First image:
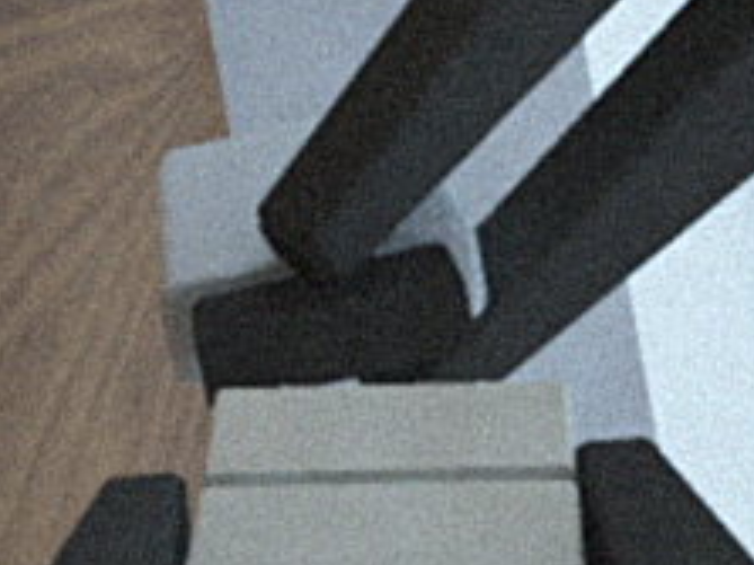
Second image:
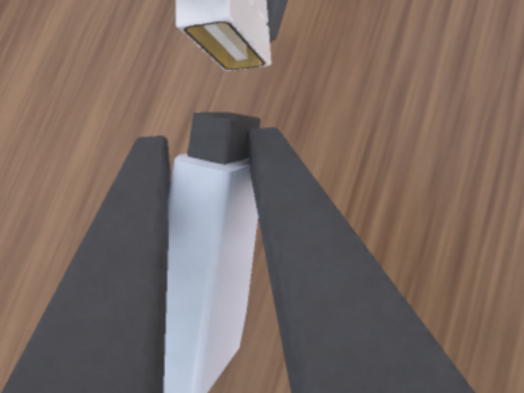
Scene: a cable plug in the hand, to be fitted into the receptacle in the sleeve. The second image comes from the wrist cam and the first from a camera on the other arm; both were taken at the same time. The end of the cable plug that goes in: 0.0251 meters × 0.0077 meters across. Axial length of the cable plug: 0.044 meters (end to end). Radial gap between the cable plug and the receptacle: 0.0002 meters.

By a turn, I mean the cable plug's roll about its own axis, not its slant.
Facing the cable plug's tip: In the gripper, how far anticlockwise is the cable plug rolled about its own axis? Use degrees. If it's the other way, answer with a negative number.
-18.1
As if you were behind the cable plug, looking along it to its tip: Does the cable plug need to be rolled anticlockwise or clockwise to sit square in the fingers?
clockwise
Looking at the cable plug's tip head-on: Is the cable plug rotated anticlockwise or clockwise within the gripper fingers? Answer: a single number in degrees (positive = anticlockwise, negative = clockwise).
-18.1
